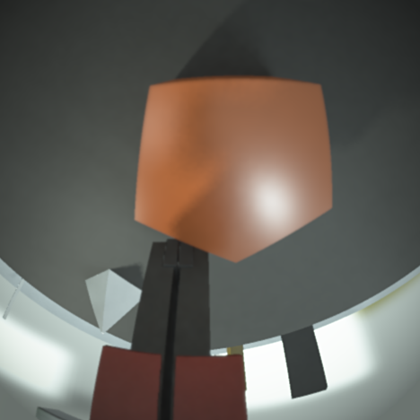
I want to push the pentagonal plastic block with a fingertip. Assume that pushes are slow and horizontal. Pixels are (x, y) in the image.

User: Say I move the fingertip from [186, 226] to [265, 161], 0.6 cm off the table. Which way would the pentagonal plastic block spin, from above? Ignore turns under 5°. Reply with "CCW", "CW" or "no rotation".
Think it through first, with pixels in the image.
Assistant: In the image, it goes mostly right.
The center of mass is at [231, 156]. Projected to the push's height, it's at [228, 143].
The push's line passes below the center of mass.
Pushing right, below the center of mass, turns it counterclockwise.
Answer: CCW
